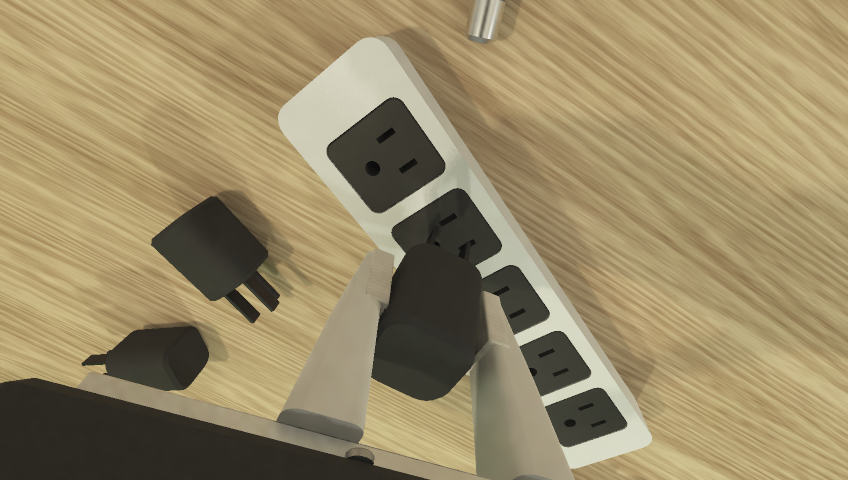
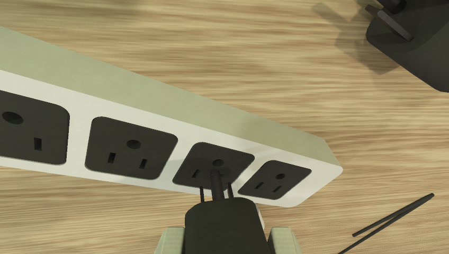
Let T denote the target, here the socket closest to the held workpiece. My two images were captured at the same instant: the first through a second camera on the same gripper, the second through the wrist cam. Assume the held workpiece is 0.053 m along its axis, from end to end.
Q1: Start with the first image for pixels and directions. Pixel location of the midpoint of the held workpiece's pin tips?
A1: (442, 250)
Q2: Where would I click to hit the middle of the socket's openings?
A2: (446, 239)
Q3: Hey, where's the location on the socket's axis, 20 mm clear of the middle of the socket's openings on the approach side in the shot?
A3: (443, 267)
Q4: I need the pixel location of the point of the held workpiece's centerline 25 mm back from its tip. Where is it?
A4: (431, 294)
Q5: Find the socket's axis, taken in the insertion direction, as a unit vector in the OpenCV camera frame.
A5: [0.10, -0.46, 0.88]
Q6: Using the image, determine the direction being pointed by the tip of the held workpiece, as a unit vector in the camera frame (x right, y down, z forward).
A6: [0.18, -0.53, 0.83]
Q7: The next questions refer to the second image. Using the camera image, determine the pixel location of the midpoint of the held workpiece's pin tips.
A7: (214, 180)
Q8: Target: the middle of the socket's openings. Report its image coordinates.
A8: (212, 170)
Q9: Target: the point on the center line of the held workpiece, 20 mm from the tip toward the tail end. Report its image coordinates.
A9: (221, 222)
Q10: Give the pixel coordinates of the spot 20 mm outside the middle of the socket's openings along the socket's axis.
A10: (217, 210)
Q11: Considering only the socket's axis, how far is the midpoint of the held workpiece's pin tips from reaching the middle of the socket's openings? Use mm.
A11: 6.8 mm
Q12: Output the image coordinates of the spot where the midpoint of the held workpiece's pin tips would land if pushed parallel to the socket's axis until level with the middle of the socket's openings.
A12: (213, 168)
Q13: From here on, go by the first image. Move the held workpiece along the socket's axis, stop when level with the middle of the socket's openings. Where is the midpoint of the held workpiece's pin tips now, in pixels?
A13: (443, 241)
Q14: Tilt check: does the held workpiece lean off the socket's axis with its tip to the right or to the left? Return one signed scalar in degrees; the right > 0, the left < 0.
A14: 4
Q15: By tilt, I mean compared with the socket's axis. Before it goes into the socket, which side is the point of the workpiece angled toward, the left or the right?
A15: It's angled toward the right.
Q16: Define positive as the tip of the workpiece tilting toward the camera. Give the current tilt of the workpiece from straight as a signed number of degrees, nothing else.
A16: 5
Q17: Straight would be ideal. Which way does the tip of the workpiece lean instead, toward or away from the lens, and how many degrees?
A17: Toward the lens, 5°
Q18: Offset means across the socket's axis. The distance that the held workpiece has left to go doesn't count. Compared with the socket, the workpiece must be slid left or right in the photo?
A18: Right
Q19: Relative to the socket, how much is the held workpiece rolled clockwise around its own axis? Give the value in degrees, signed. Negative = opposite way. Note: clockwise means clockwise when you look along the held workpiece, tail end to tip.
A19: -28
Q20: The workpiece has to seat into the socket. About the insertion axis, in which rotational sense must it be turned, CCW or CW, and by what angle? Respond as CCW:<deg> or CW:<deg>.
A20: CW:28
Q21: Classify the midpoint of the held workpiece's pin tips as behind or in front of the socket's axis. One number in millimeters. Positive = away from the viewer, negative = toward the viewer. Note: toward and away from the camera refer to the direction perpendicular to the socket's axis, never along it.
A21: 0.9
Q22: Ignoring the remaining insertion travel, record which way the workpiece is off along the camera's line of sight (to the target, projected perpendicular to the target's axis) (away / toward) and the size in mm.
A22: Away, 0.9 mm
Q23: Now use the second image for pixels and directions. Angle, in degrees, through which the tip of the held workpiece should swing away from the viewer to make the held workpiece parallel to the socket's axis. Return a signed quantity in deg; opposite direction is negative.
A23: -7
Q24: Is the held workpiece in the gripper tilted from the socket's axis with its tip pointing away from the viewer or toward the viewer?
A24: away
